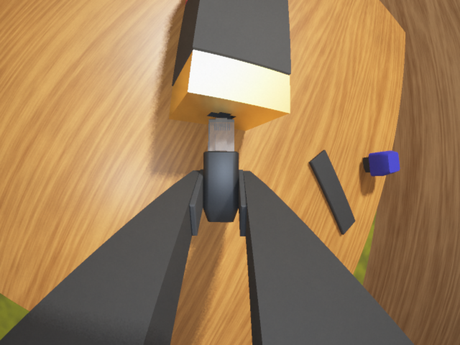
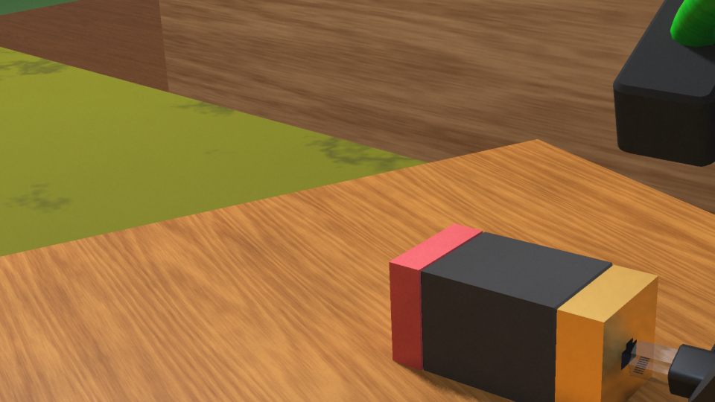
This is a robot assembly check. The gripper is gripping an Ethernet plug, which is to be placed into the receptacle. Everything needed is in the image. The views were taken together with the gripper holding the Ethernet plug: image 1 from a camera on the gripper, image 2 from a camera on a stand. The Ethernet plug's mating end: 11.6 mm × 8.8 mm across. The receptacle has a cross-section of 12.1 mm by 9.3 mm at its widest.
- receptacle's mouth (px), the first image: (221,116)
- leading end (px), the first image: (221,120)
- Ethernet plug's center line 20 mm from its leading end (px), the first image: (221,163)
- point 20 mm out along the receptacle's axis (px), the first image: (218,159)
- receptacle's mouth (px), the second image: (628,354)
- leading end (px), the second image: (634,357)
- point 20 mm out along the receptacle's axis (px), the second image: (682,370)
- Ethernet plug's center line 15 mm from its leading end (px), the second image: (675,368)
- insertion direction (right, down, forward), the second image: [-0.79, -0.19, 0.59]
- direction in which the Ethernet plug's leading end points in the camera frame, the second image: [-0.82, -0.17, 0.54]
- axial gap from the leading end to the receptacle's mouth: 2 mm
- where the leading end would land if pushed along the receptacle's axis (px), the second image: (629,356)
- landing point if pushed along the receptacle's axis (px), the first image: (222,116)

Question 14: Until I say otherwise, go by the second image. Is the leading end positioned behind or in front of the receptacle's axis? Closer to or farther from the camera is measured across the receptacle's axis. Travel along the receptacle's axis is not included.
behind

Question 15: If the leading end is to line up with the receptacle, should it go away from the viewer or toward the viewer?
toward

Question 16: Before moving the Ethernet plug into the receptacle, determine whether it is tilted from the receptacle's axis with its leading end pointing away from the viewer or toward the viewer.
toward

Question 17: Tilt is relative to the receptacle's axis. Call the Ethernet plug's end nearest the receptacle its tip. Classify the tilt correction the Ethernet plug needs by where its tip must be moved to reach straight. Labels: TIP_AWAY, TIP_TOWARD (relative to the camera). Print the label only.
TIP_AWAY

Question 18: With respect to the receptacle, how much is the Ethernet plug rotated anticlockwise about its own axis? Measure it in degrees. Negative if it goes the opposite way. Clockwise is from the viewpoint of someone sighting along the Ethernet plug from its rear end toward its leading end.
23

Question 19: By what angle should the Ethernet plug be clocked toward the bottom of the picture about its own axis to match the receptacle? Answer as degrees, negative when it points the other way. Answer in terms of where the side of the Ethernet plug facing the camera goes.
-23
